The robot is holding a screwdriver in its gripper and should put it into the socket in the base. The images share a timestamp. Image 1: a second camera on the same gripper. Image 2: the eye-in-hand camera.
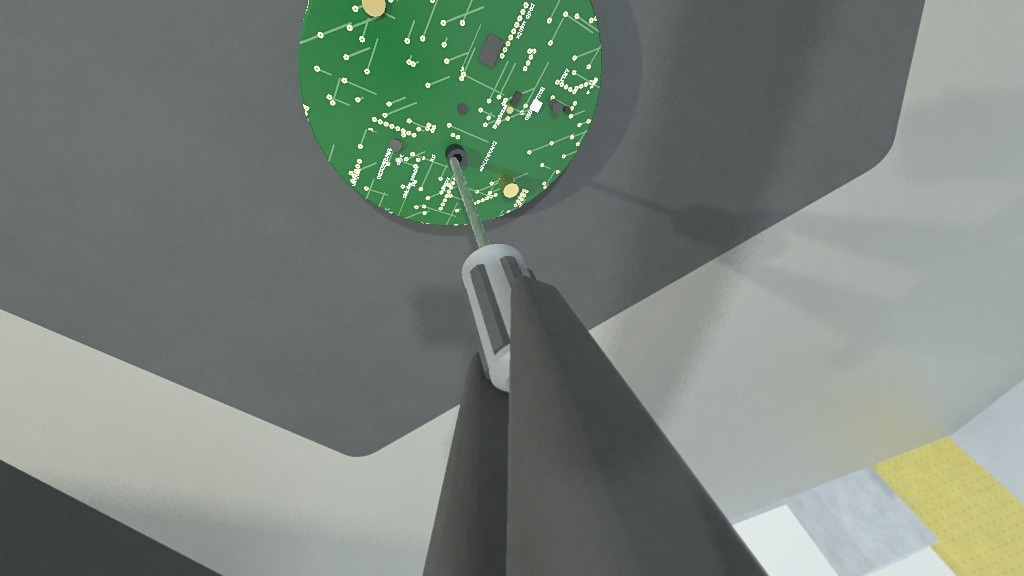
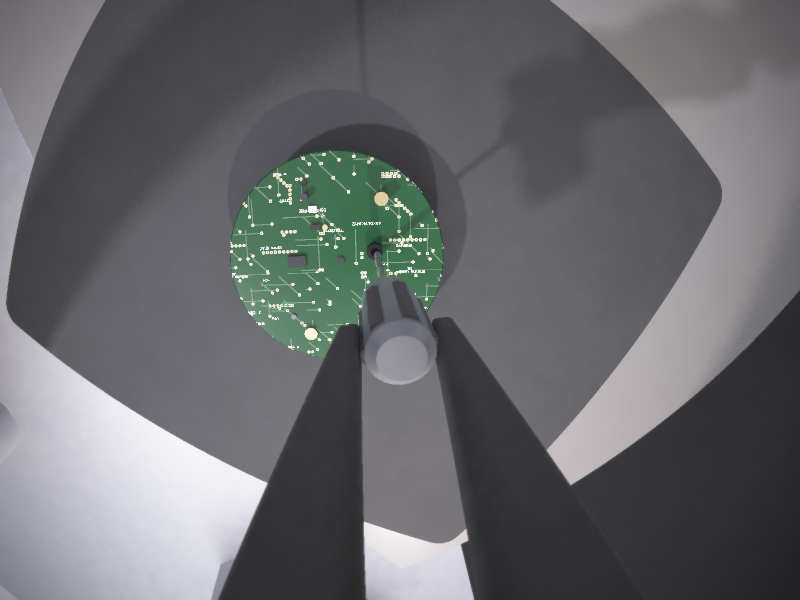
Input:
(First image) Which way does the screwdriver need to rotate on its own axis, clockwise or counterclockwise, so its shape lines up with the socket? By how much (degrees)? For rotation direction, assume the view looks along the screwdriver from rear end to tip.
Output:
Hard to tell from this view: somewhere between 18 deg clockwise and 11 deg counterclockwise. I'd look again from closer, or from another side.

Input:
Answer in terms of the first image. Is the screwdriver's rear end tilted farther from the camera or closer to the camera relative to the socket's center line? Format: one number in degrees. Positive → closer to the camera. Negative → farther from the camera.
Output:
0

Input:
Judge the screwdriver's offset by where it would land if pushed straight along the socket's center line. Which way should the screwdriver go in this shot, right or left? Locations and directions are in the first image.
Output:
It should go right.

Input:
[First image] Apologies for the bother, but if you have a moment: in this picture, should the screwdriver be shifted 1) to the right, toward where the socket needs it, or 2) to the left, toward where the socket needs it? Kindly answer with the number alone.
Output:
1
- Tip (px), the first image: (453, 160)
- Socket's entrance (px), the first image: (457, 158)
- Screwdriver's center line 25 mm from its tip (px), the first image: (464, 190)
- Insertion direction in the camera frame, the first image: [-0.29, -0.65, 0.70]
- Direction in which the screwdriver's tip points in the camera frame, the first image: [-0.26, -0.67, 0.70]
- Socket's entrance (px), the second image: (374, 252)
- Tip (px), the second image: (377, 254)
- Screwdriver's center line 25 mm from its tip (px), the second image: (380, 267)
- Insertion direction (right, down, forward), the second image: [-0.07, -0.33, 0.94]
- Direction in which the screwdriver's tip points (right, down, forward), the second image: [-0.10, -0.34, 0.93]
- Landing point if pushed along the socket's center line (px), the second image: (377, 254)
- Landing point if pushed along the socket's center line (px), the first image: (453, 160)
